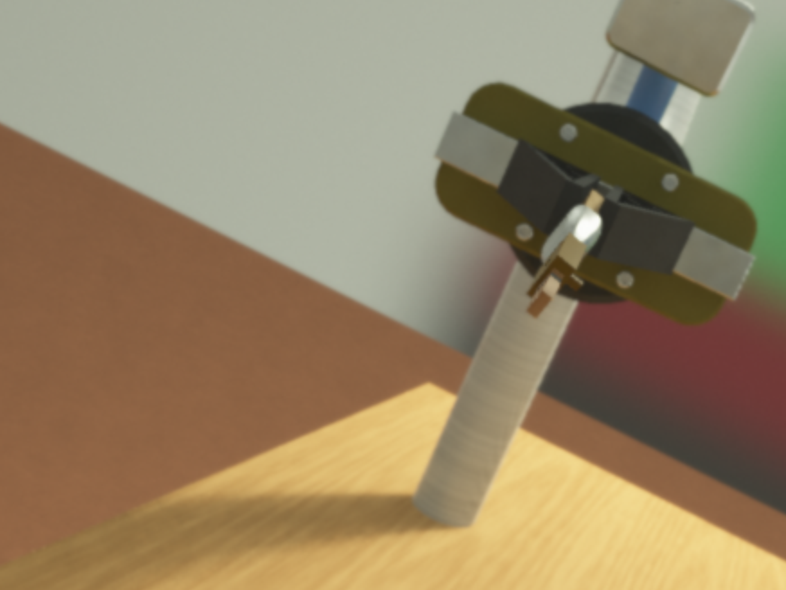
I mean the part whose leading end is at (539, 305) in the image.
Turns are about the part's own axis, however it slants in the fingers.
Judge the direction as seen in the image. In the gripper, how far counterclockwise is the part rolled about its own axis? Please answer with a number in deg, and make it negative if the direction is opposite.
-14.5
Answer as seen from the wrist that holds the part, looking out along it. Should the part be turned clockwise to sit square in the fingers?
yes
